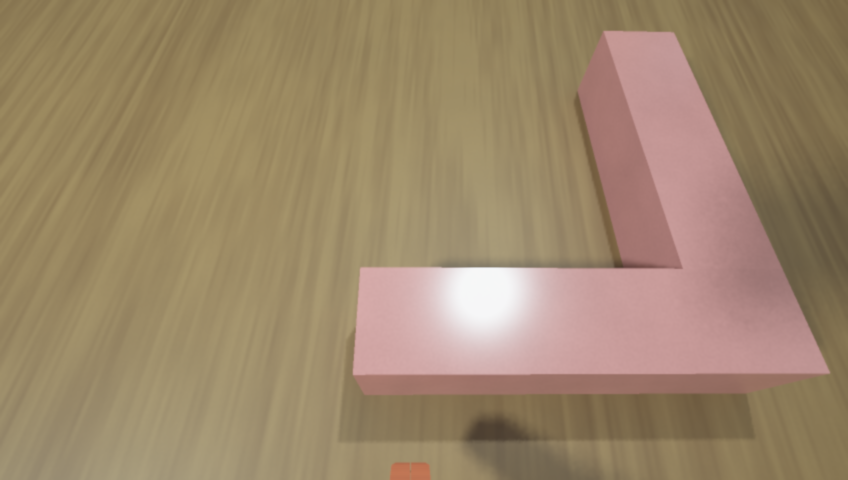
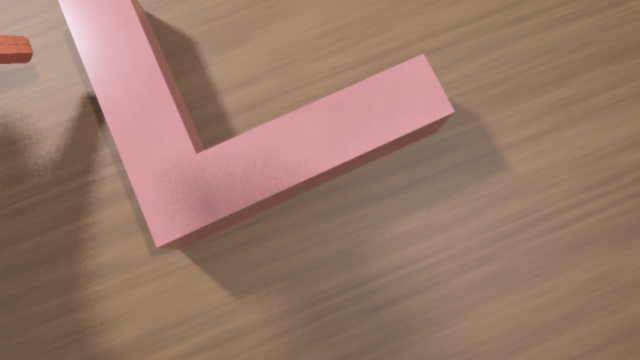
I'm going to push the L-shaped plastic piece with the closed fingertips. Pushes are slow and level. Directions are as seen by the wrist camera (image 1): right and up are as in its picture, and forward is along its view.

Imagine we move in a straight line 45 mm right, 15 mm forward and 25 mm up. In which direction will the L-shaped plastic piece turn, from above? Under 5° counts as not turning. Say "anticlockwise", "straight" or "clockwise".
straight

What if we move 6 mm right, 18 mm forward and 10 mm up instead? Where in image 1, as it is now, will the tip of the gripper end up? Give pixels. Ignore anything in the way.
(434, 401)

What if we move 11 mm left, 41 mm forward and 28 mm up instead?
(381, 320)

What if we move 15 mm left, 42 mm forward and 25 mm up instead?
(370, 327)

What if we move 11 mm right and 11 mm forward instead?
(453, 449)
